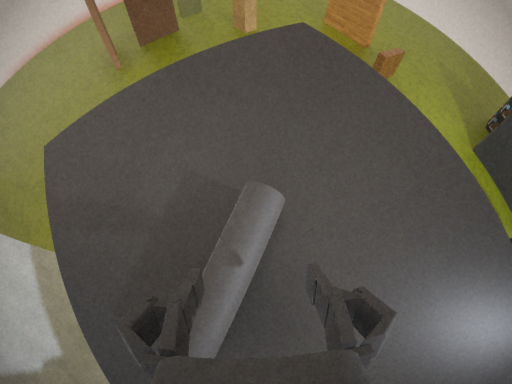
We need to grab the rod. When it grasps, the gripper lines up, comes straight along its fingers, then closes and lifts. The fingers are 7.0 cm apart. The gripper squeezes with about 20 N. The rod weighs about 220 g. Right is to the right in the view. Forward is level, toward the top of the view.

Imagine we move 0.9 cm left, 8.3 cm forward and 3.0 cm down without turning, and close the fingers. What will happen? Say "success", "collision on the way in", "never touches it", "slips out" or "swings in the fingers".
slips out
